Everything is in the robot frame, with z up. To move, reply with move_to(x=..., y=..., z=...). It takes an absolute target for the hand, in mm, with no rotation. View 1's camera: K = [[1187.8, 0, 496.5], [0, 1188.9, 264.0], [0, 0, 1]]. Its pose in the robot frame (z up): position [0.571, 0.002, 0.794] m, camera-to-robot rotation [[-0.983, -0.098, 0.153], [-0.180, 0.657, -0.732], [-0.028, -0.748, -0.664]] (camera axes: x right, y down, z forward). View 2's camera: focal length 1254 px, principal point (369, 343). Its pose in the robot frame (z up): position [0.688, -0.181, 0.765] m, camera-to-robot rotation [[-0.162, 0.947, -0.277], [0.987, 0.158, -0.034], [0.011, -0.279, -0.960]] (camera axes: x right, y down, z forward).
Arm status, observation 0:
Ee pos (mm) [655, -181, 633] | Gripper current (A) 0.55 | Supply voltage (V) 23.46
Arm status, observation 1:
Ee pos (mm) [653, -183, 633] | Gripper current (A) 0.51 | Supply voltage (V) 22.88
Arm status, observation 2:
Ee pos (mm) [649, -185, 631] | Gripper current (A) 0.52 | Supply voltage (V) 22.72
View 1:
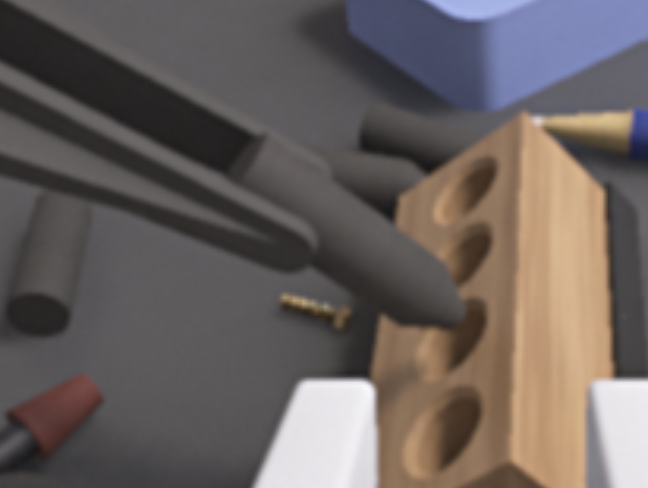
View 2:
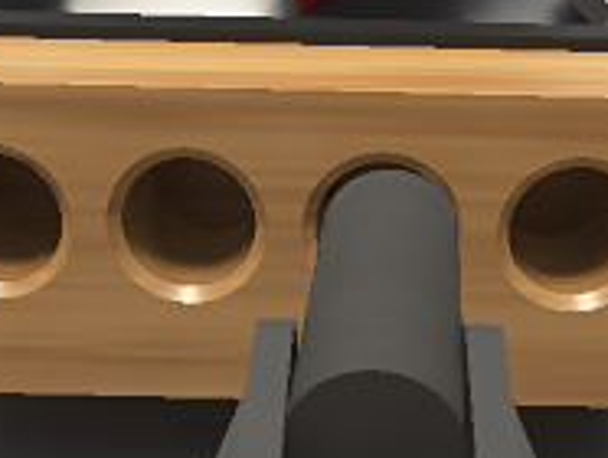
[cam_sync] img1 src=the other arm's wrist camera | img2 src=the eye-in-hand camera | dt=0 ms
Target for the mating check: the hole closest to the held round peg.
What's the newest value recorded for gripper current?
0.52 A
